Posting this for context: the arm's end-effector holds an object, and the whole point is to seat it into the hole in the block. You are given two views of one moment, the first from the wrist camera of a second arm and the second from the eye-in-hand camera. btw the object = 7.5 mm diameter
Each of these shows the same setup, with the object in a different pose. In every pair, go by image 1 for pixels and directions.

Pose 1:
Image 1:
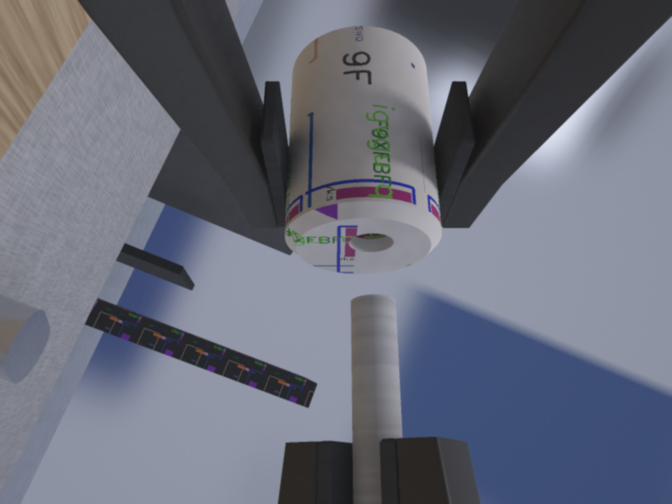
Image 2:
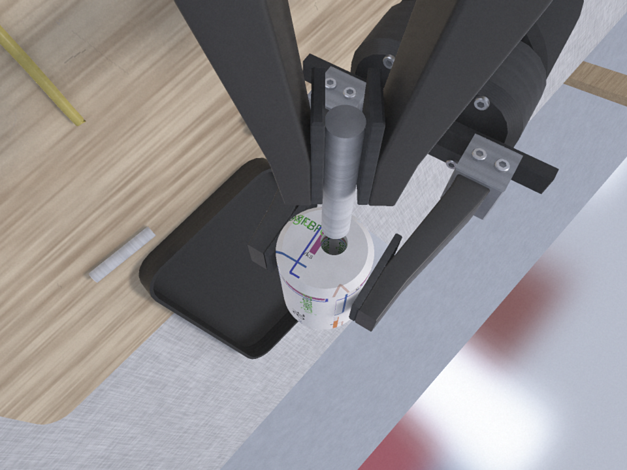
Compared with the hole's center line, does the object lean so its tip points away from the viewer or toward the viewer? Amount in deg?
0 deg

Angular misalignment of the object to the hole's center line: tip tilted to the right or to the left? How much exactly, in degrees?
0 deg

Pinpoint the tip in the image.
(373, 301)

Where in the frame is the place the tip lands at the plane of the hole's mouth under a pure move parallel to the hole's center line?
(371, 243)

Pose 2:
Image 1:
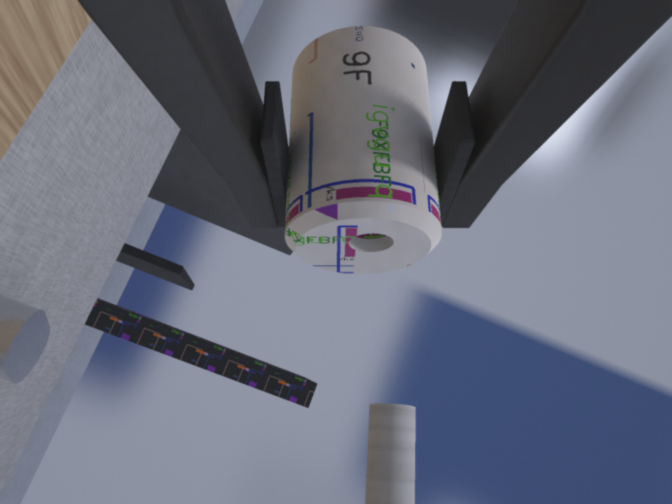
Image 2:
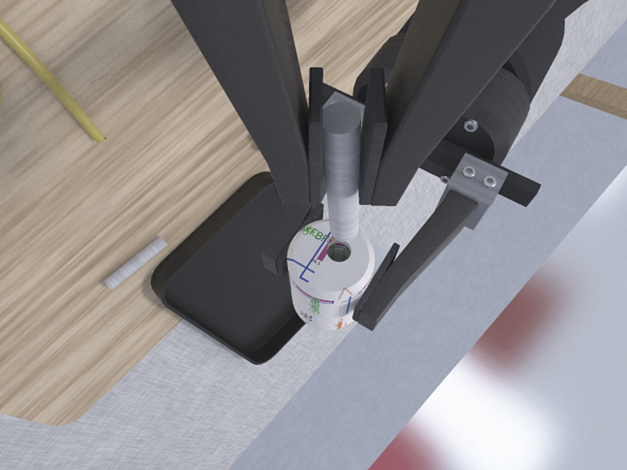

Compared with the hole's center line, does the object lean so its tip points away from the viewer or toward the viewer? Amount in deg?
Toward, 1 deg

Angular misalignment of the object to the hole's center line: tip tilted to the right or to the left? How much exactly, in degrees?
Right, 4 deg

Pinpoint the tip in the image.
(392, 406)

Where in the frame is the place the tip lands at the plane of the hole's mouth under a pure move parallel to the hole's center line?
(385, 254)

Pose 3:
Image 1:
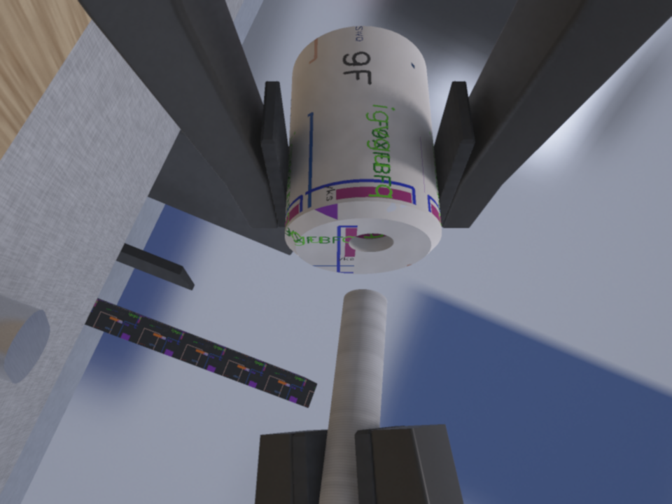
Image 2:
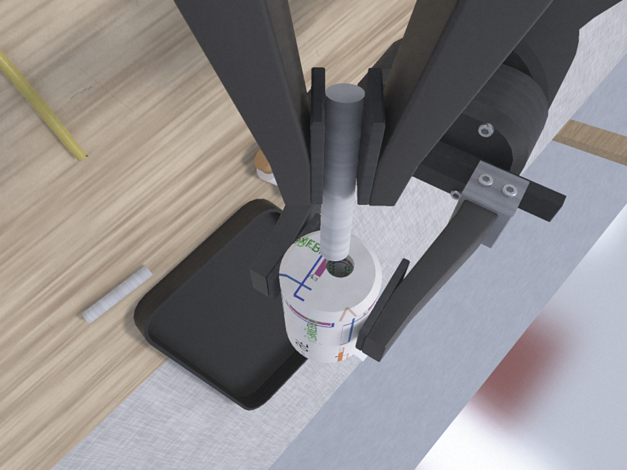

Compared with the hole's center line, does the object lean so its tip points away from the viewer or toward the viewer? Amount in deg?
Away, 12 deg

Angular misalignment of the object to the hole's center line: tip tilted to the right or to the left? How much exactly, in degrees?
Right, 6 deg

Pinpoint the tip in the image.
(365, 300)

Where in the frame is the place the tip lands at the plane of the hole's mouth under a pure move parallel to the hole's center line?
(364, 247)

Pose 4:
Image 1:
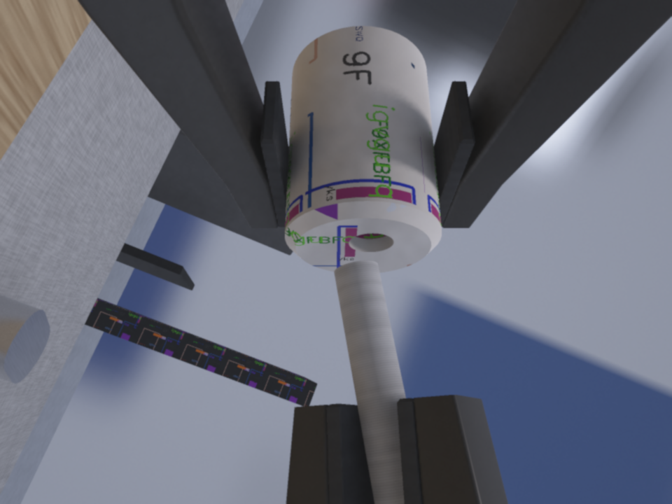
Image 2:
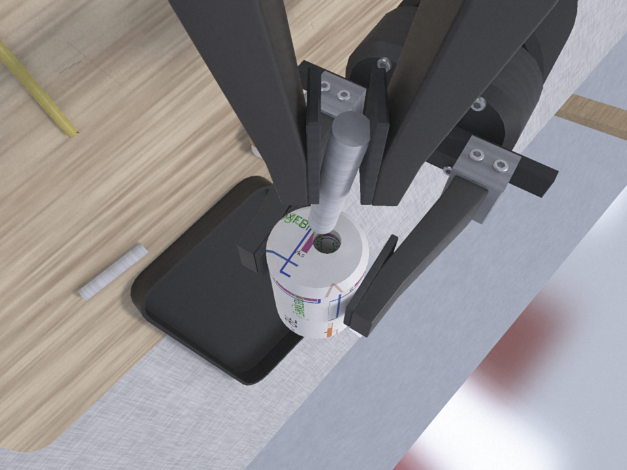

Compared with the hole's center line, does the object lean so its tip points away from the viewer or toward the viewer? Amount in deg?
Toward, 4 deg

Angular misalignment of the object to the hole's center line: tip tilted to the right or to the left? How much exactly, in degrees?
Left, 9 deg

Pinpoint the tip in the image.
(356, 268)

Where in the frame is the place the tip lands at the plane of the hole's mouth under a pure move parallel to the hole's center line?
(355, 238)

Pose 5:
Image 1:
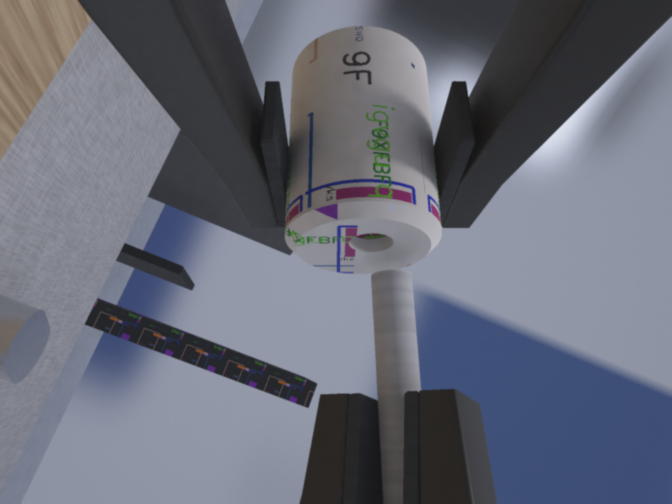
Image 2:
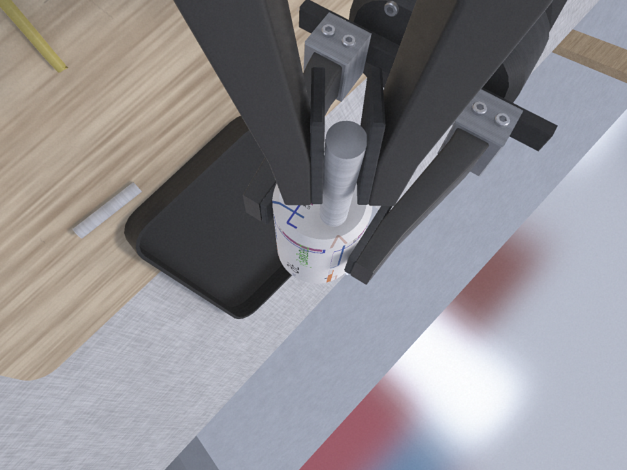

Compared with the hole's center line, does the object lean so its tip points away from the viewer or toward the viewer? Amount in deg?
Toward, 6 deg

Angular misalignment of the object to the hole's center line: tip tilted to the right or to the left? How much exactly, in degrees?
Left, 1 deg

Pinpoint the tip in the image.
(391, 275)

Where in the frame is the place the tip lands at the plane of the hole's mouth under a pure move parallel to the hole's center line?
(390, 257)

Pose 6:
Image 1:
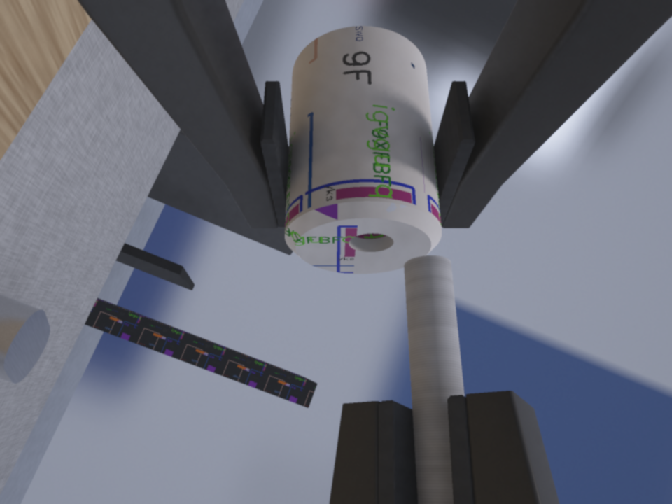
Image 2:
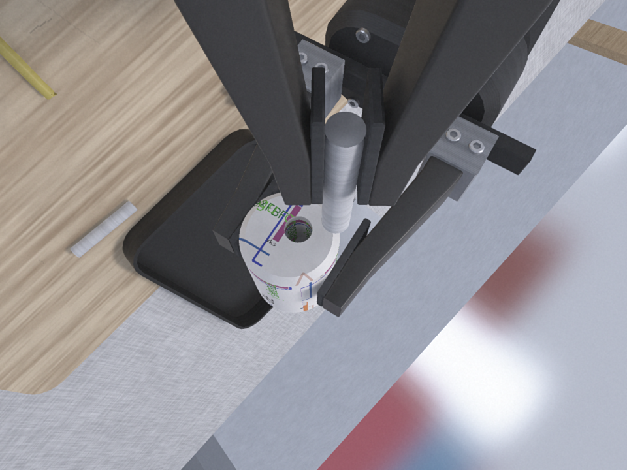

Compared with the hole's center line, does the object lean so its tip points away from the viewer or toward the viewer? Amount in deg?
0 deg

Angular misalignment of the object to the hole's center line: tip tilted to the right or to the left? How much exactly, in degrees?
0 deg

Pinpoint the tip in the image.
(427, 264)

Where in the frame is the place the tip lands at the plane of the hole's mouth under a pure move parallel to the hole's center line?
(424, 229)
